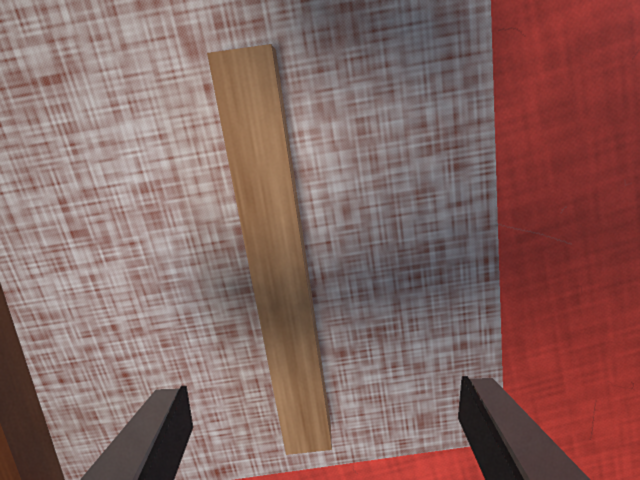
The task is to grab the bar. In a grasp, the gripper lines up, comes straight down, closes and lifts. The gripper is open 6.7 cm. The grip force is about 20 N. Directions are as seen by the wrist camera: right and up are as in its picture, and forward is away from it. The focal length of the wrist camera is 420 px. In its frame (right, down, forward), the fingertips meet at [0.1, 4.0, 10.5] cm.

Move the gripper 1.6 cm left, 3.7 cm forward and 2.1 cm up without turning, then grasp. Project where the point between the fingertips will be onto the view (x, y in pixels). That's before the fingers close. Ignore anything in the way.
[277, 295]

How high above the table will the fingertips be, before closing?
2.7 cm

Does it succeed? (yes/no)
no
